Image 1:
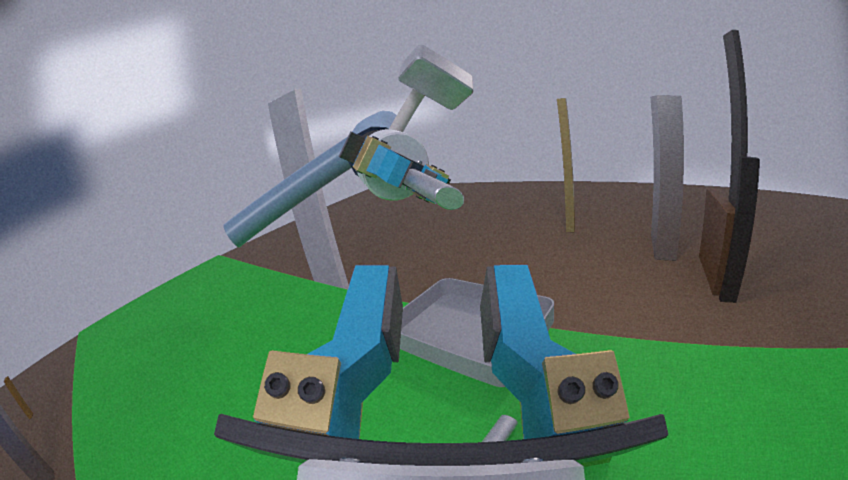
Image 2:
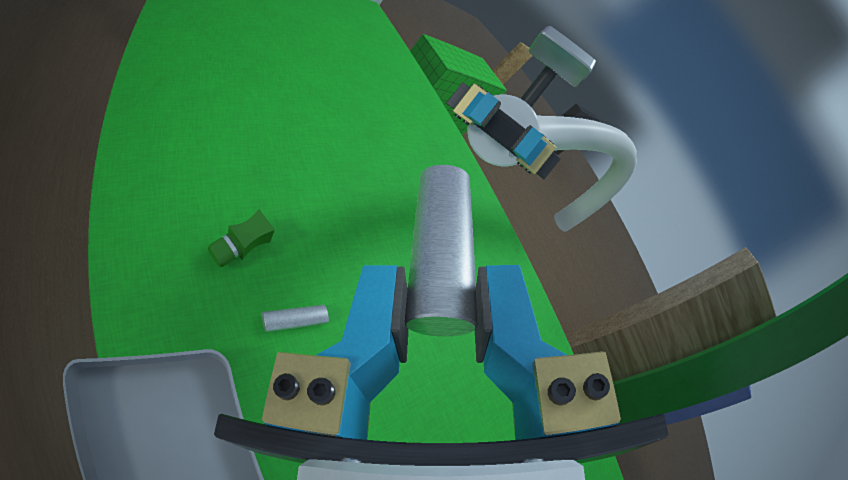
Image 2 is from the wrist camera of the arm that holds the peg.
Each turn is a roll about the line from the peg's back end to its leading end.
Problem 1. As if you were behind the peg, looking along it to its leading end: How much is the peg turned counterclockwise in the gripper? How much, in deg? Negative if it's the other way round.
-4.0

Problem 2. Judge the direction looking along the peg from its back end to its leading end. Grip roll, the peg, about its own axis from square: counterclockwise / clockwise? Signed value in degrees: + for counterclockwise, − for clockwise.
-4.0

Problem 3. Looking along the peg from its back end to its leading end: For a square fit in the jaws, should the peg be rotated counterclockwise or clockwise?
Counterclockwise

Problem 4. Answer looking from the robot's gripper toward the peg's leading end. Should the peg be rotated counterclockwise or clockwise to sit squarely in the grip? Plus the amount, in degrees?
Counterclockwise, 4.0°
